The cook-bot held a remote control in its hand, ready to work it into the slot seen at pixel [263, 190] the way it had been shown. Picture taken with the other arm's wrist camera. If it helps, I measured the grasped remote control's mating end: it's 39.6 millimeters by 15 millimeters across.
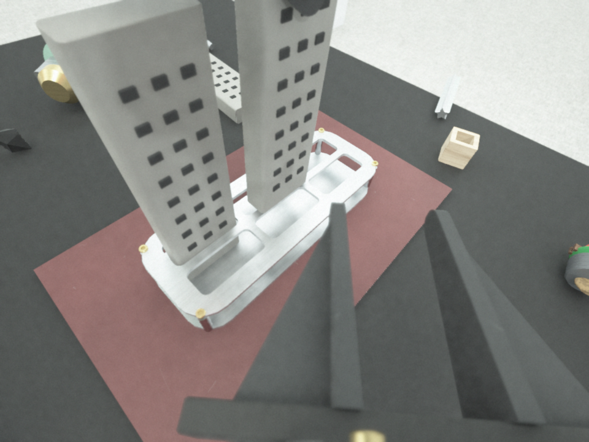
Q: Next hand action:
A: Move the remote control 0.0092 m to the left and 0.0012 m away from the viewer. Then push it straight in.
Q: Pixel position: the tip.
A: [277, 190]
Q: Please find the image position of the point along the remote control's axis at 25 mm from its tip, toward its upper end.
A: [279, 161]
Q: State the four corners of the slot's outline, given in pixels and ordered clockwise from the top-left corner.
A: [227, 200], [276, 167], [295, 181], [247, 217]
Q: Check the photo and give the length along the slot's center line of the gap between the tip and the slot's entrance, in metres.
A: 0.0016
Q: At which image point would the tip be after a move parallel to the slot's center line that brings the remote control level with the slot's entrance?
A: [277, 192]
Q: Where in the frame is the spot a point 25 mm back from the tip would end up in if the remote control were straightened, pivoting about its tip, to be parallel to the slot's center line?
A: [278, 160]
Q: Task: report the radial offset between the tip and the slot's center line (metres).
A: 0.0092
